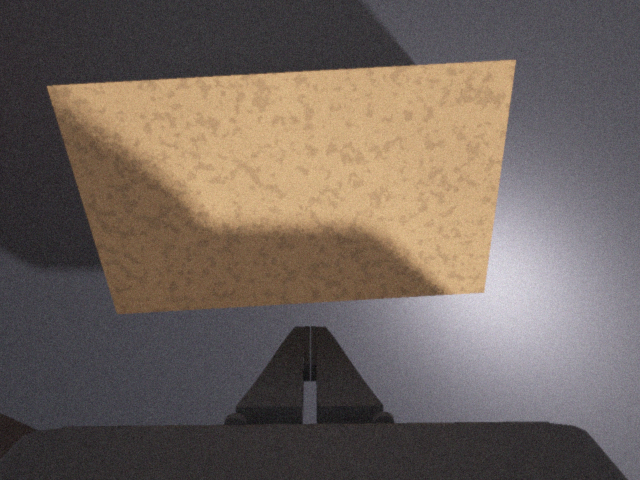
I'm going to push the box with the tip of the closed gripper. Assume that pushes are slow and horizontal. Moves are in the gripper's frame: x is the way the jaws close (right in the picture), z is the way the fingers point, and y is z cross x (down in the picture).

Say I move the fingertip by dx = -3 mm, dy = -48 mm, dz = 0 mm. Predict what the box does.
It slides along with almost no turn.

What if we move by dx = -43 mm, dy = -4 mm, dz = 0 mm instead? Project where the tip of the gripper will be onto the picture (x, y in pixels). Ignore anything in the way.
(195, 324)

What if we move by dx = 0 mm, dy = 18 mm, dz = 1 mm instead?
(310, 369)

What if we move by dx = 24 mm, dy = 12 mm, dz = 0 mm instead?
(370, 358)
